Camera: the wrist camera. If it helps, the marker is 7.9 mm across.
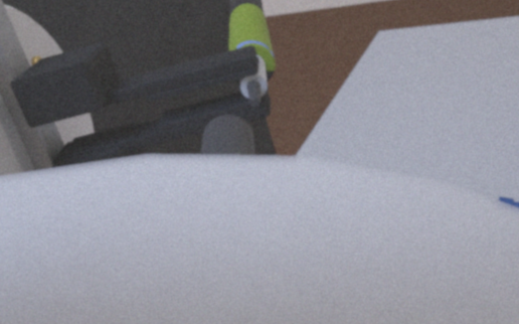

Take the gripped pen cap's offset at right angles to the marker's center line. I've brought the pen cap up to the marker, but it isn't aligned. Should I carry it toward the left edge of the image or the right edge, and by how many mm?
The right edge, 6.8 mm
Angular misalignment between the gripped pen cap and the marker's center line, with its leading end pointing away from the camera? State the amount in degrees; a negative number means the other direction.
0.0
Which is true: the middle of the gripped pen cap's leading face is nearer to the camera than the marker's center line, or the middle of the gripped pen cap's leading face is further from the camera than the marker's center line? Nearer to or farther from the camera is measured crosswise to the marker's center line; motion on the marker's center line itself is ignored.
Further
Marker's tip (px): [255, 103]
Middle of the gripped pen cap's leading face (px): [228, 137]
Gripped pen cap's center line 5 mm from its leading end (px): [227, 147]
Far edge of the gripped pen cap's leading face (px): [229, 159]
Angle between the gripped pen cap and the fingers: 4.1°
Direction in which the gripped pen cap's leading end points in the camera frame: [-0.06, -0.28, 0.96]
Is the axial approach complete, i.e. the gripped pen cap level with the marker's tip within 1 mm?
No
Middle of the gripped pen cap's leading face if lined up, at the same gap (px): [257, 123]
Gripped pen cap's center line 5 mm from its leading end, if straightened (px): [227, 147]
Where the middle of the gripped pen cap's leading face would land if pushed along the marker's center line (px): [228, 115]
